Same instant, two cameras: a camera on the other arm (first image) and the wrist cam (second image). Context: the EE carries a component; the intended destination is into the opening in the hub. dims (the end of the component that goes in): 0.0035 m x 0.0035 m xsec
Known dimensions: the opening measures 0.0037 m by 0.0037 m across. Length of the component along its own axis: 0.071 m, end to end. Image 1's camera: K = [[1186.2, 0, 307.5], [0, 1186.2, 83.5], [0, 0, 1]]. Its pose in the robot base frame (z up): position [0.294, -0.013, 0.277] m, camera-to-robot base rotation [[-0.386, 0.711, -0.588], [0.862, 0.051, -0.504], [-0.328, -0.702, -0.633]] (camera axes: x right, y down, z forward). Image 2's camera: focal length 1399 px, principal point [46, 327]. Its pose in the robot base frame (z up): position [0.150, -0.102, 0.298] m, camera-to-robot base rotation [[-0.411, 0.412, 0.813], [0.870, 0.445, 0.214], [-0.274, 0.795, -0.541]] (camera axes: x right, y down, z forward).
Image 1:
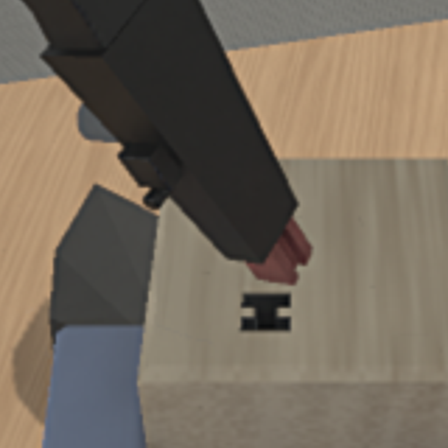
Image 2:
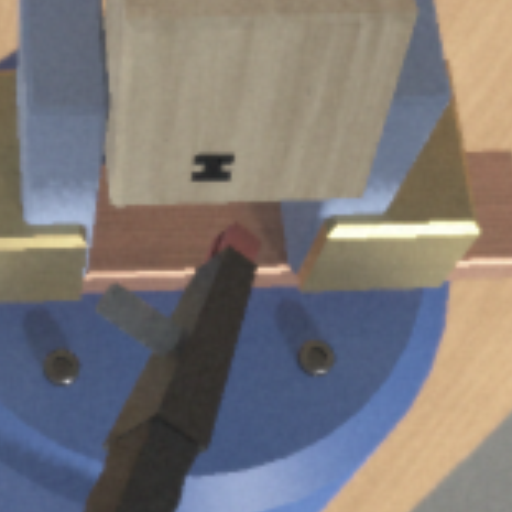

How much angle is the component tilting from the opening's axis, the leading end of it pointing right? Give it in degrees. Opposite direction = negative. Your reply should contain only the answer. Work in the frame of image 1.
24

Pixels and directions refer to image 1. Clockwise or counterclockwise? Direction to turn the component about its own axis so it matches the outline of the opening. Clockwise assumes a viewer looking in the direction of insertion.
Counterclockwise

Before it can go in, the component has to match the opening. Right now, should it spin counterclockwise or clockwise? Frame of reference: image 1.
counterclockwise

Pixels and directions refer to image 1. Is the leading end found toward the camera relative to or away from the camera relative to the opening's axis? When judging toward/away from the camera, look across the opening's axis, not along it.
Toward

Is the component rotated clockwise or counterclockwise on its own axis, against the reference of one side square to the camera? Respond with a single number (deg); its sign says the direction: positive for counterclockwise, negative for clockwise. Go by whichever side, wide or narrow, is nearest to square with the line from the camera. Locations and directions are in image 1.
35

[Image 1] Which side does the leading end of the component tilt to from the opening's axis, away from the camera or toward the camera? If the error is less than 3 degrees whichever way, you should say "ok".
ok
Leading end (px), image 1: [288, 269]
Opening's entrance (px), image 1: [266, 312]
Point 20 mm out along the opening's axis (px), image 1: [259, 131]
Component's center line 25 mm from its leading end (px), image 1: [125, 30]
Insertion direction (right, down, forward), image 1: [0.00, 0.77, 0.64]
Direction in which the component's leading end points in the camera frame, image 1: [0.41, 0.71, 0.57]
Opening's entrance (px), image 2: [212, 167]
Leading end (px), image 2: [239, 235]
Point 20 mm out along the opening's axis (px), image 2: [240, 326]
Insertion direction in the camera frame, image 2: [-0.06, -0.81, 0.59]
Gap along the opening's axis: 7.4 mm
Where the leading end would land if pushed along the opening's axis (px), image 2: [229, 179]
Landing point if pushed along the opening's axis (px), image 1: [289, 330]

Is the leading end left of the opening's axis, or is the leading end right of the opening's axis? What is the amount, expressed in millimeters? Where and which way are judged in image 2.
Right, 1.5 mm
